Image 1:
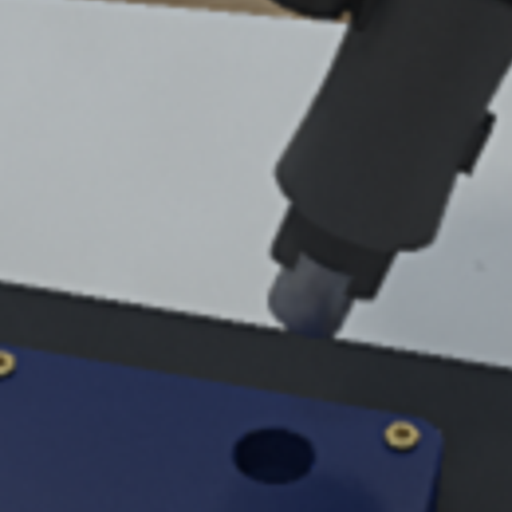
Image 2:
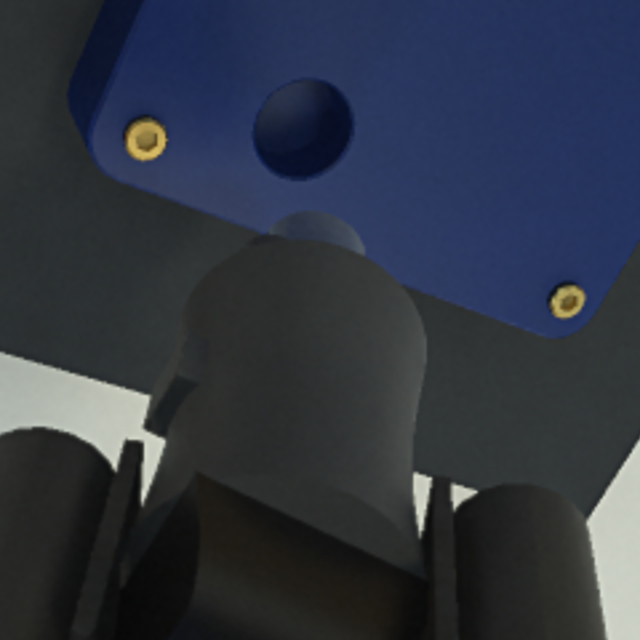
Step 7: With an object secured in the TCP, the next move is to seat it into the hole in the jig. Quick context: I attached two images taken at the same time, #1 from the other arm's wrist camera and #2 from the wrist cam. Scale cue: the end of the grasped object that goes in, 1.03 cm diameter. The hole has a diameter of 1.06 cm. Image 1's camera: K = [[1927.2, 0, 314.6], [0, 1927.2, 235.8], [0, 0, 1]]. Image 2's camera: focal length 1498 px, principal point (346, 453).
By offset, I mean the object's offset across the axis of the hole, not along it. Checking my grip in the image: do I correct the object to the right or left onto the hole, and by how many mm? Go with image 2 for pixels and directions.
Right, 4.8 mm

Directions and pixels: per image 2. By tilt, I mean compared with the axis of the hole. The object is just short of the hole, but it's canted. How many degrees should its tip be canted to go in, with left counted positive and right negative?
+20.1°

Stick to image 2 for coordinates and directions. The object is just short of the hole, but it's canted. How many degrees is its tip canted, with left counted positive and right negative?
-20.1°

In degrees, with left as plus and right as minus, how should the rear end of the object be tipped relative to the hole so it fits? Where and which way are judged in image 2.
-20.1°

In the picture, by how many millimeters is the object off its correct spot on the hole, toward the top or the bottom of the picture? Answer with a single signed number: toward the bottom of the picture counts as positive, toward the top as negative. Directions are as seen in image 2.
+5.2 mm

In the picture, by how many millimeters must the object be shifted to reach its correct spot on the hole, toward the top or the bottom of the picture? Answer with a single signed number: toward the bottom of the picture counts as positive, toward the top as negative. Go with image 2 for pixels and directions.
-5.2 mm
